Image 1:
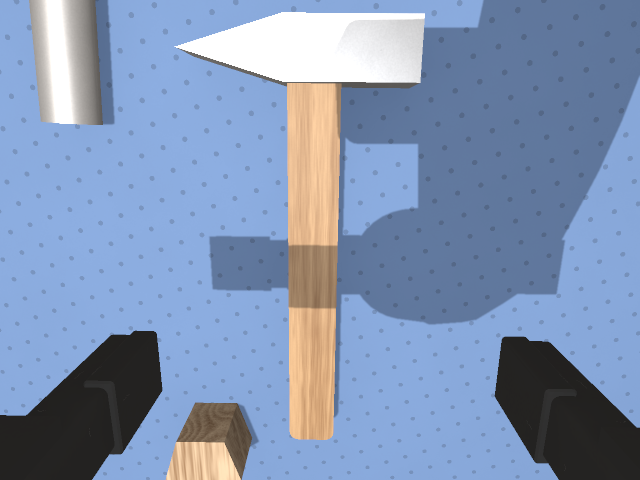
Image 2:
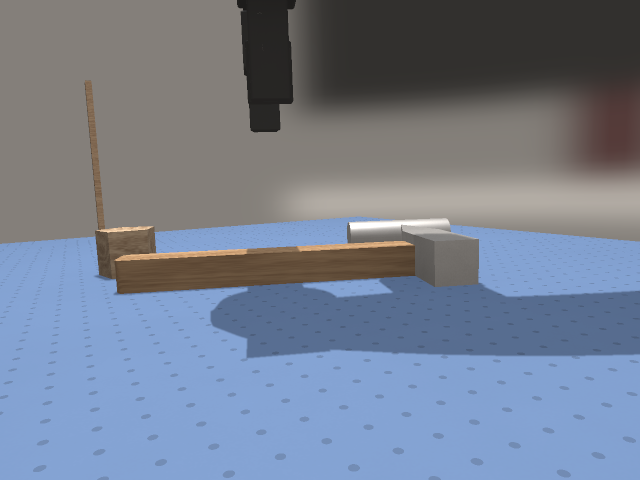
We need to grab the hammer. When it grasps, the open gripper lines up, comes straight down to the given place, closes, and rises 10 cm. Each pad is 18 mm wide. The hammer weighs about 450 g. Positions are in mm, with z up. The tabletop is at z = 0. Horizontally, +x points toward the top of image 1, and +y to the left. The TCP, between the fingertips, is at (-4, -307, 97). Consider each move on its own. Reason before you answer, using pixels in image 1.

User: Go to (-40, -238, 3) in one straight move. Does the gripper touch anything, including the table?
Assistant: Path of the gripper's tip: (327, 364) to (198, 329)
Height above the table: 97 mm to 3 mm
After 102 mm, a finger hits the hammer at (326, 352).
Answer: Yes.

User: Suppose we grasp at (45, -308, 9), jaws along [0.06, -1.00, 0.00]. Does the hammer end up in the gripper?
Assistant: Open fingertips: (223, 177) and (438, 164)
Their height above the table: 9 mm
Way in: clear.
The fingers overlap it by 10 mm from their tips.
Width at the pads: 23 mm
Once gripped, the pads press on it head-on.
Weight: about 450 g
Center of mass: (321, 79), 41 mm horizontally from the middle of where it's gripped
The pads can hold that.
Answer: Yes.

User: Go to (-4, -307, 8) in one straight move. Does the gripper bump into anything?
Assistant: Path of the gripper's tip: (327, 364) to (328, 269)
Height above the table: 97 mm to 8 mm
Nothing is in the way.
Answer: No.
